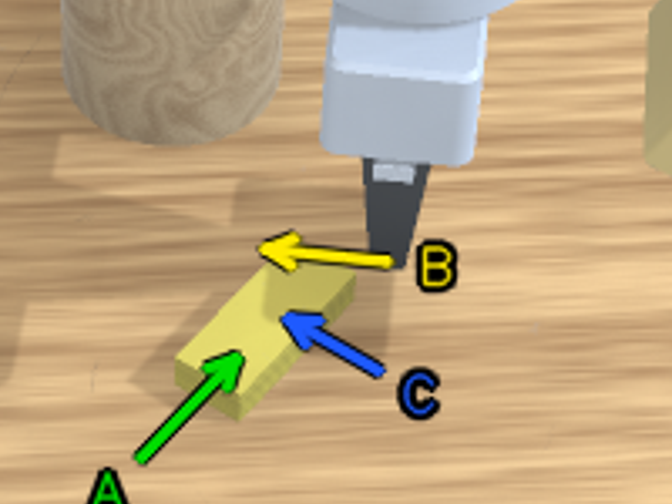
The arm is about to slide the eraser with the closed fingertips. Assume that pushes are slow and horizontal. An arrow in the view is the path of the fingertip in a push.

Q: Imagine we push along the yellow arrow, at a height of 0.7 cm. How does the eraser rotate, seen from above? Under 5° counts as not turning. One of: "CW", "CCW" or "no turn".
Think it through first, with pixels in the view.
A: The push goes from [387, 261] to [266, 249].
In the view, it goes mostly left.
The center of mass is at [266, 328].
The push's line passes above the center of mass.
Pushing left, above the center of mass, turns it counterclockwise.
Answer: CCW
